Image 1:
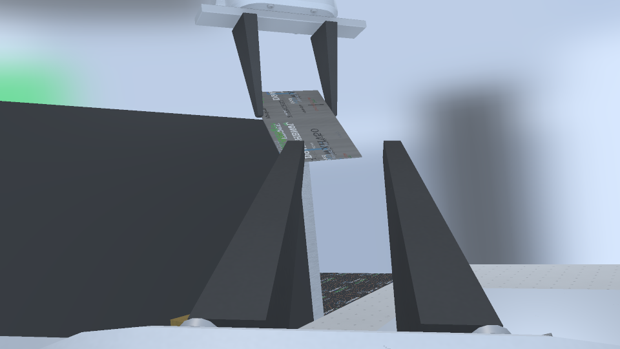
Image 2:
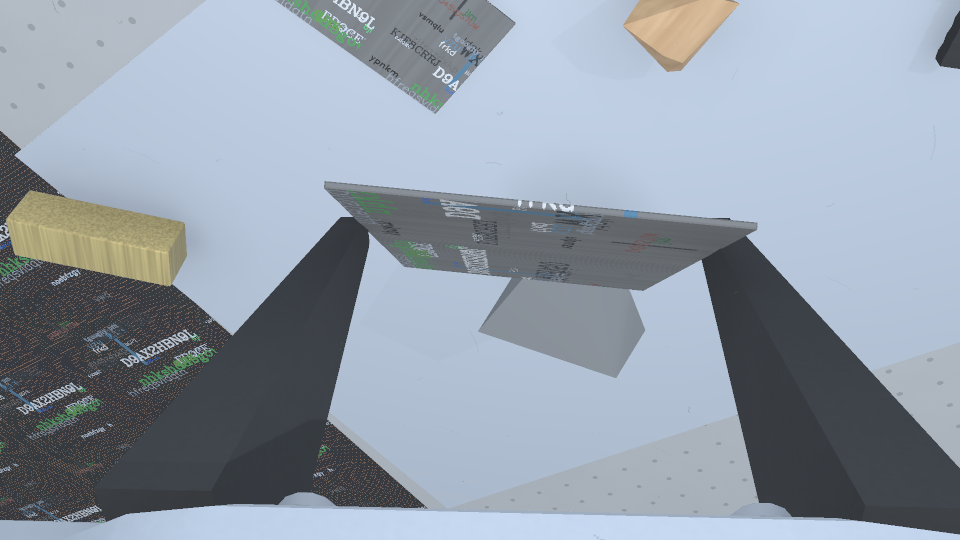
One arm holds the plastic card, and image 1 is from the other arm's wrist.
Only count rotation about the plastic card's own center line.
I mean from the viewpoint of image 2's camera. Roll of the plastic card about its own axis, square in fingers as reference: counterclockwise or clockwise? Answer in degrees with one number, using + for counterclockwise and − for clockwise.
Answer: -5
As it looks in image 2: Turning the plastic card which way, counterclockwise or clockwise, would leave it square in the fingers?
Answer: counterclockwise
